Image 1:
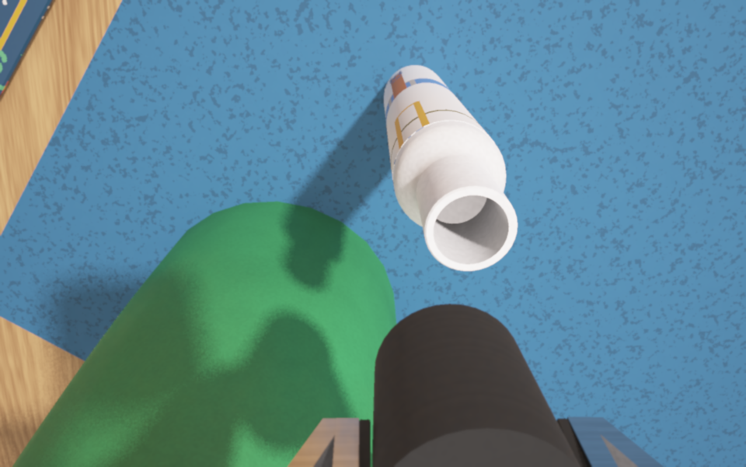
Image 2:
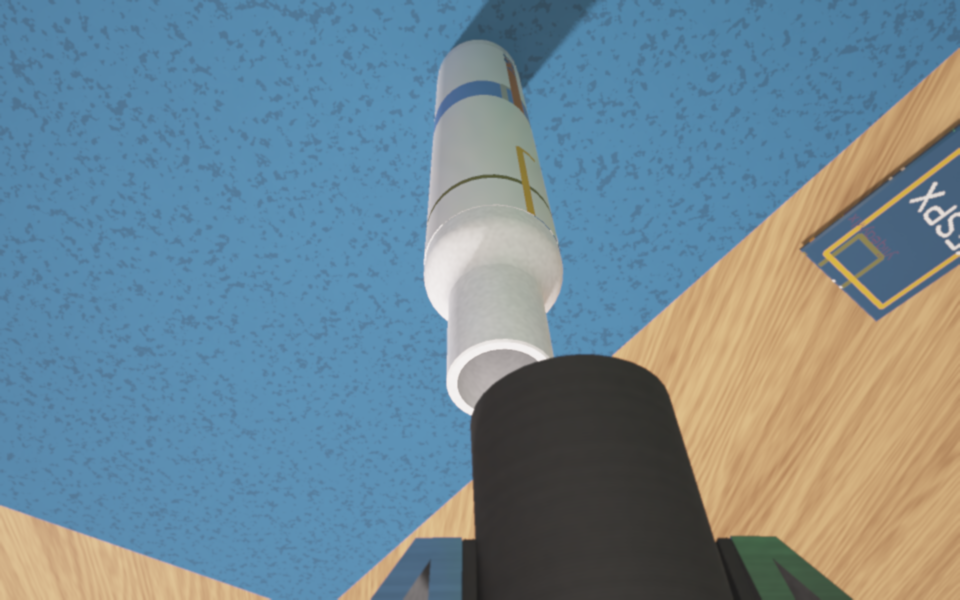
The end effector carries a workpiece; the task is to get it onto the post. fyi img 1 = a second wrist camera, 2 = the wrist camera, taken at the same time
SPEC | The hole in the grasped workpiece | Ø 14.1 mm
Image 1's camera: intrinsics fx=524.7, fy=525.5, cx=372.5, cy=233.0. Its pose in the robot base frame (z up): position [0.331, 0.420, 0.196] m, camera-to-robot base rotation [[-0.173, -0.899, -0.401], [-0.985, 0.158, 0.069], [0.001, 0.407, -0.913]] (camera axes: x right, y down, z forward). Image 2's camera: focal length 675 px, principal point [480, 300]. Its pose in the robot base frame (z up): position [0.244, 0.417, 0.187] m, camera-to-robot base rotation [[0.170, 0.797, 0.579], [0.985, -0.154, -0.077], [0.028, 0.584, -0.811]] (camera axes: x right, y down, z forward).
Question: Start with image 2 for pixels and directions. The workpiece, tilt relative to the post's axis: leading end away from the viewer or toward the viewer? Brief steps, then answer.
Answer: Leading end at [569, 418]
10 mm back along its center line: [587, 521]
If it were straight, that would be at [587, 511]
The difference has a component of 11.0 px away from the viewer
At about 7.88 px/mm, that's 11.0 / 7.88 = 1.4 mm
Its tail end leans asin(1.4 / 10) = 8° that way, so its leading end points toward the viewer
Answer: Toward
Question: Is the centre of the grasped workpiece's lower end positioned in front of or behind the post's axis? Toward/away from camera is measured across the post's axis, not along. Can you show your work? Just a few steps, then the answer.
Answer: Image 2: leading end at [569, 418], post at [502, 383]
Image 1: leading end at [447, 370], post at [471, 230]
Let g be the gap along the axis, d the offset away from image 2's camera, and s the offset to the right in image 2
s ≈ 6.4 mm
In image 2 it looks 3.5 mm out along the axis: 0.68 g + 0.73 d - 0.04 s = 3.5
In image 1 it looks 14.6 mm out along the axis: 0.44 g - 0.86 d - 0.26 s = 14.6
Solving: g = 16.7 mm, d = -10.4 mm
Answer: In front
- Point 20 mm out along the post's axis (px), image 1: [502, 305]
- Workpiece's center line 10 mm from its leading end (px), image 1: [459, 421]
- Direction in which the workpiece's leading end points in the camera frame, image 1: [0.02, -0.28, 0.96]
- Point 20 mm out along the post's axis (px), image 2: [513, 527]
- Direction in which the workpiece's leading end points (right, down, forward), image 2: [-0.05, -0.69, 0.72]
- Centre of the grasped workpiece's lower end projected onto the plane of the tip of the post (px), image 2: [548, 307]
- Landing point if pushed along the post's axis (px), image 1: [433, 298]
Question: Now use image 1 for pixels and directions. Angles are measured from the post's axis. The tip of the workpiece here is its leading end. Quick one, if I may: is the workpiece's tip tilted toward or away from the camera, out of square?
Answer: Away
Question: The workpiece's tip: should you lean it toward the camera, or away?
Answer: toward
